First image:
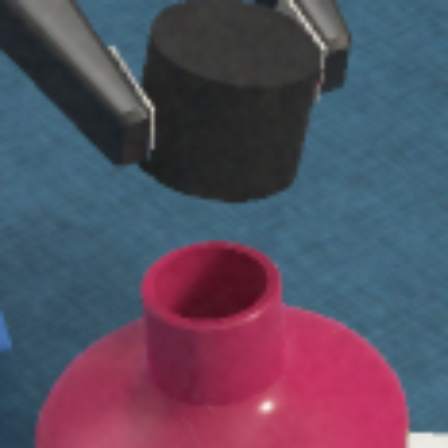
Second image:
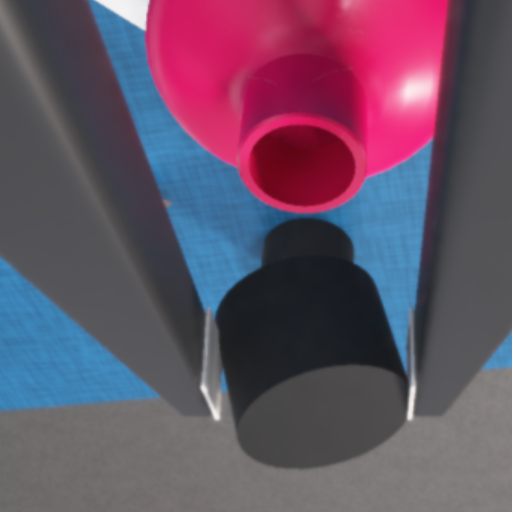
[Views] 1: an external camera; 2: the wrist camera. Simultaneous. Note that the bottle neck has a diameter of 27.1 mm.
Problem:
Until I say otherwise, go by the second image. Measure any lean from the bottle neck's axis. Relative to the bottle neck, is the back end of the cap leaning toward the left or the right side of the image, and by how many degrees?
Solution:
Toward the right side, 14 degrees
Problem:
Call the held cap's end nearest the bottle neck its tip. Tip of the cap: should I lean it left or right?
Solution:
Right.
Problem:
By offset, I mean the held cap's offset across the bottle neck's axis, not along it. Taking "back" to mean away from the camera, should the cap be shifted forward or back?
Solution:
forward
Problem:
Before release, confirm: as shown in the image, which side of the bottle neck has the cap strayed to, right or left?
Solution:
Right
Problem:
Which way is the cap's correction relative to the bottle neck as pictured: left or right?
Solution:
Left
